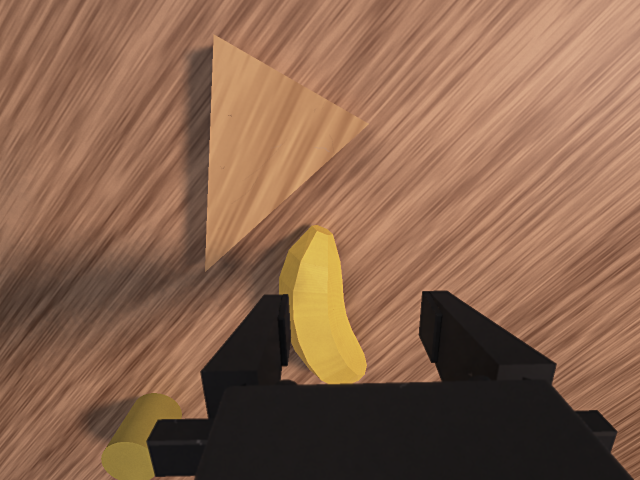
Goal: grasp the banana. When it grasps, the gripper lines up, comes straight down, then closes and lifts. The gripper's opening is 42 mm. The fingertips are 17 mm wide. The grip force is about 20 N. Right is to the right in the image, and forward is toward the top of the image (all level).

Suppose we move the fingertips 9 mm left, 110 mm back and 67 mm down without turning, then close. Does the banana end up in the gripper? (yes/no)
no
